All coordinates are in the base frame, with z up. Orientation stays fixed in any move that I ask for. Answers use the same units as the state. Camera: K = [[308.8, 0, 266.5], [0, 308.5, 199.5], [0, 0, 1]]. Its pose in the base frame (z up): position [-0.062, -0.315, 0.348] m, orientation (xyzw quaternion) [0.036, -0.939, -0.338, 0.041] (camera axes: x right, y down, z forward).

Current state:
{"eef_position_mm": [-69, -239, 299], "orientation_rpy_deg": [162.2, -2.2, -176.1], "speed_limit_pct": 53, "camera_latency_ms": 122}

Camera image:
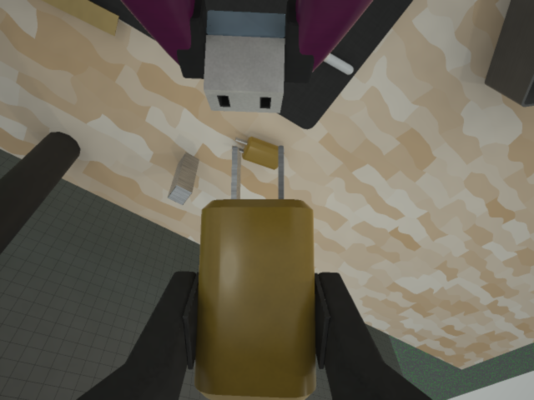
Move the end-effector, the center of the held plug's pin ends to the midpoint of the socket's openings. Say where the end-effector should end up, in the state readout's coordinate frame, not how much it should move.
[-65, -246, 283]

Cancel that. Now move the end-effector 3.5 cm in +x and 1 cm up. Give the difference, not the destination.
[35, 0, 10]

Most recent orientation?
[162.2, -2.2, -176.1]
